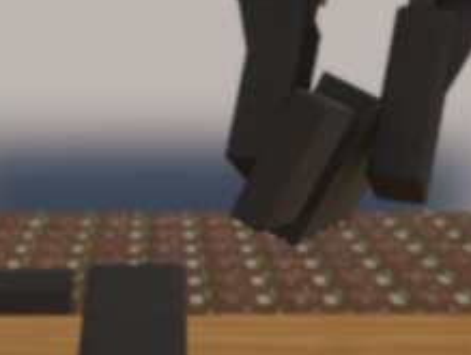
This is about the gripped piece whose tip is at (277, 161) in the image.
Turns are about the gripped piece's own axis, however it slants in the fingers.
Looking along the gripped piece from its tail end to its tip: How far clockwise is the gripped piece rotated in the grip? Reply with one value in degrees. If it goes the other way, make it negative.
-21

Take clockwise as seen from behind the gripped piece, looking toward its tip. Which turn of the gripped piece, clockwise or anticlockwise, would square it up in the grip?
Clockwise

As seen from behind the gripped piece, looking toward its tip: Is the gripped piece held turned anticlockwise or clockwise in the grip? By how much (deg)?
Anticlockwise, 21 degrees

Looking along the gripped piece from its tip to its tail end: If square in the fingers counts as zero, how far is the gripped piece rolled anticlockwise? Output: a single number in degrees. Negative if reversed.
-21
